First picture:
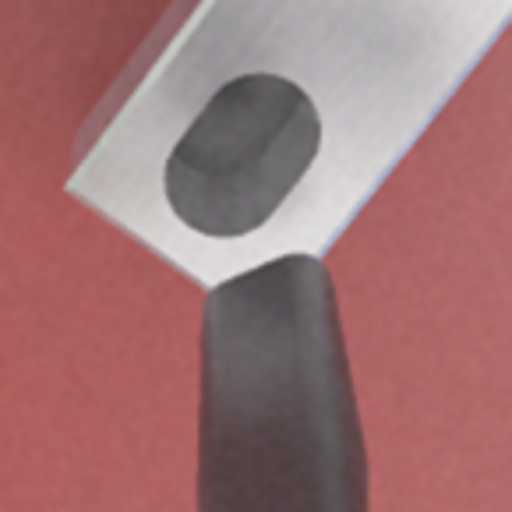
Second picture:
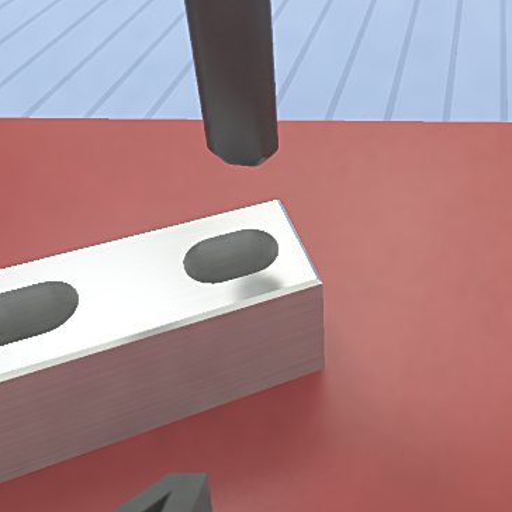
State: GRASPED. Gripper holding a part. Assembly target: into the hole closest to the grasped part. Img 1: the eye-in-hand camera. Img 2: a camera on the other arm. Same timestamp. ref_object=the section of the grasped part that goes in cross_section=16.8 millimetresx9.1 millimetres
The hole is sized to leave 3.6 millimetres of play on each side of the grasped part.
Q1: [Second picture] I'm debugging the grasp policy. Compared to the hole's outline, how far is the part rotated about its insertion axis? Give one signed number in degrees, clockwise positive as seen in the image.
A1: 28.4°
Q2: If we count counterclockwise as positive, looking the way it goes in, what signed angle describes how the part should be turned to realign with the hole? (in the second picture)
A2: 28.4°
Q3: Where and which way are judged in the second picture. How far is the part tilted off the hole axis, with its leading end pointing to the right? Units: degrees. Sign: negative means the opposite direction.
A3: -1.5
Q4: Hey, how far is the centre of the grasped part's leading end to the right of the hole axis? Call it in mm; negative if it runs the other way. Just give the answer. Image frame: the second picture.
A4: 6.5
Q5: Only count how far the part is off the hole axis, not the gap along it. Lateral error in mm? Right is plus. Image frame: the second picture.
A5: 6.5 mm
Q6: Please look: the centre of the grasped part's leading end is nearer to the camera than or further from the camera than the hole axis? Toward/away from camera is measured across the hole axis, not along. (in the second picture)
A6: Further
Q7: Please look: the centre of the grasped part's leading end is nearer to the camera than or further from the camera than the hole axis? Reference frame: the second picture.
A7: Further
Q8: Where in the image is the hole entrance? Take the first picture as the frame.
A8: (241, 156)
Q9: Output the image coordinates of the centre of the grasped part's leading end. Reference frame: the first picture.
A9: (266, 290)
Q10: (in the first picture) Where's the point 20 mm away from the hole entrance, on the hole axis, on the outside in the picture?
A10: (247, 194)
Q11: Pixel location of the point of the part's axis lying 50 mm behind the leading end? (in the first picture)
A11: (279, 450)
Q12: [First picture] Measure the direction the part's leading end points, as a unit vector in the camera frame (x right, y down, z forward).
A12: [0.07, -0.31, 0.95]
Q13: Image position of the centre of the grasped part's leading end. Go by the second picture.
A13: (244, 158)
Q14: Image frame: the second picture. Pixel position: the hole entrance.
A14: (231, 254)
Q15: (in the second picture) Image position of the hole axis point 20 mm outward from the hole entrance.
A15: (220, 193)
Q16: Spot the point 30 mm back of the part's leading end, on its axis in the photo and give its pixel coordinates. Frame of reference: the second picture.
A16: (231, 39)
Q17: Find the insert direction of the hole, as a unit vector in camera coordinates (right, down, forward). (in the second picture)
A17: [-0.03, 0.72, 0.70]
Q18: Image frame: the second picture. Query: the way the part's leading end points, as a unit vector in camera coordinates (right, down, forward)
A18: [-0.05, 0.72, 0.69]
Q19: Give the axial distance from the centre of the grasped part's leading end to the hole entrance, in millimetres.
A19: 21.2 mm
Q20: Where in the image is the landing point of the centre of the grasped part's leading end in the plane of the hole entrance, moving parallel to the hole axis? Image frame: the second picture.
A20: (253, 223)
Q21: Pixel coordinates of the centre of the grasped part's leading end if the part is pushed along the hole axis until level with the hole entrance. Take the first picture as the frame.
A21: (259, 243)
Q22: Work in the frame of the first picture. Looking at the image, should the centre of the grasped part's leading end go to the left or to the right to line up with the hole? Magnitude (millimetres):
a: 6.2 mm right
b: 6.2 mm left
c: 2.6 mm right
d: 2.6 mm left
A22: d
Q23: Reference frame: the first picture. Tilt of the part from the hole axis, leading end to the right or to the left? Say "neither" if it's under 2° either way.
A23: neither
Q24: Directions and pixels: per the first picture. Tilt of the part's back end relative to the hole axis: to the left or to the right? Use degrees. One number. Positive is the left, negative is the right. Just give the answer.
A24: 1.0
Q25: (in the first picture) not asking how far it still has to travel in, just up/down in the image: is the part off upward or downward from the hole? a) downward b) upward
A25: a
